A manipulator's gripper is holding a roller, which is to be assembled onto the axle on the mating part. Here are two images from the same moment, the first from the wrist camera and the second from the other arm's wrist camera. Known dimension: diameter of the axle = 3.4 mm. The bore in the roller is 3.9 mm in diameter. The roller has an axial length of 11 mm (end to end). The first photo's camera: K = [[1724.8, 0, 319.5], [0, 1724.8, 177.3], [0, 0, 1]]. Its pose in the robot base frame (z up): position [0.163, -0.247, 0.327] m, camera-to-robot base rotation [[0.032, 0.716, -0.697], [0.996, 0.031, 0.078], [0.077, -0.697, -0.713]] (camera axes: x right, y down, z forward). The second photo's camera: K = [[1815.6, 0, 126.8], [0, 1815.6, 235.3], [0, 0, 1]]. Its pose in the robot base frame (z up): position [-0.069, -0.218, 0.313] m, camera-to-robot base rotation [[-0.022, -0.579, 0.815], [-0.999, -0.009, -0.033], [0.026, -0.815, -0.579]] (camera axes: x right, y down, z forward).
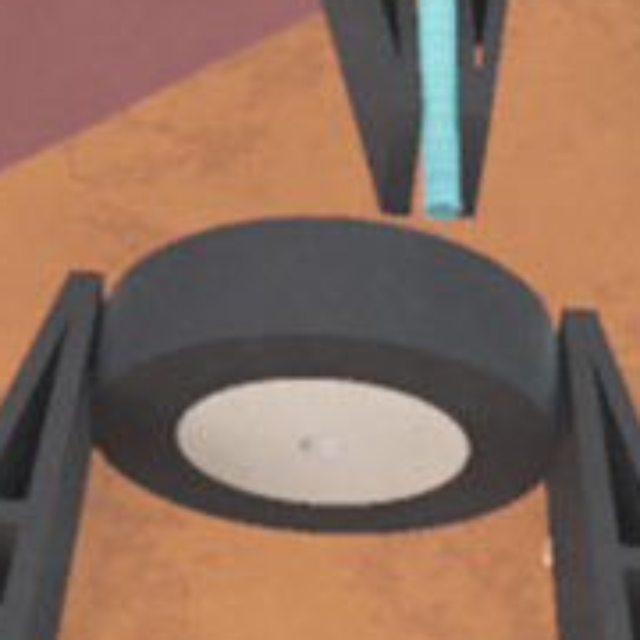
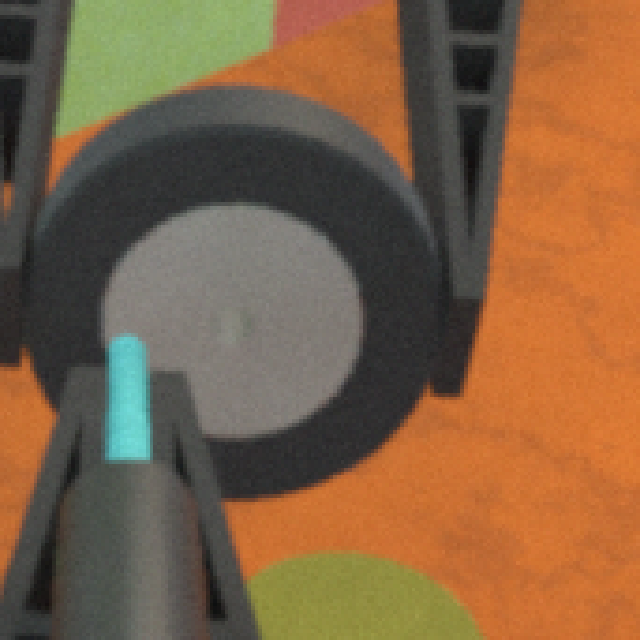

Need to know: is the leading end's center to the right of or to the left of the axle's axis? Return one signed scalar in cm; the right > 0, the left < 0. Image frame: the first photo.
-1.0
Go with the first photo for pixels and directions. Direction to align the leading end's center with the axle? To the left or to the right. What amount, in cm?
1.0 cm right
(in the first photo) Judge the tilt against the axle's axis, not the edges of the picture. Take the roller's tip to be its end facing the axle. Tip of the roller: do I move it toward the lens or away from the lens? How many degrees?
Toward the lens, 6°
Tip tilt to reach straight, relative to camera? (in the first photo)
6° toward the camera.
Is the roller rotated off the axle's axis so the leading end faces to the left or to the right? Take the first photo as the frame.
right
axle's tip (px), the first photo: (441, 211)
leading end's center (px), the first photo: (329, 330)
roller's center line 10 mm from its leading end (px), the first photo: (323, 432)
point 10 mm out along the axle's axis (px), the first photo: (443, 311)
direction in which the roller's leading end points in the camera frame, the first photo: [0.06, -0.83, 0.55]
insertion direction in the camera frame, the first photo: [0.01, -0.88, 0.47]
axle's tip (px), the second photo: (127, 353)
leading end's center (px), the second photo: (232, 325)
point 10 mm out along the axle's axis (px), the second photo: (126, 311)
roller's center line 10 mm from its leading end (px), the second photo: (231, 279)
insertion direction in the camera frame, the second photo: [0.00, 0.33, -0.95]
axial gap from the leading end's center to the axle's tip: 1.2 cm
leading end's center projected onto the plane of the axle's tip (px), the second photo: (239, 374)
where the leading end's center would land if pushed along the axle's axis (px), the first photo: (331, 214)
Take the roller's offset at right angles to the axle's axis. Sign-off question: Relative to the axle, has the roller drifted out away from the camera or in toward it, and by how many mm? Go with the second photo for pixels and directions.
Out away from the camera, 3 mm
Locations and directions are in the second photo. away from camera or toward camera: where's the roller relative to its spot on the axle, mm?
away from camera, 3 mm
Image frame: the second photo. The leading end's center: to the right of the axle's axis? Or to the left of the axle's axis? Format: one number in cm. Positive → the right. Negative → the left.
1.0
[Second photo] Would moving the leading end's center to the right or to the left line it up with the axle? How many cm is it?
1.0 cm left
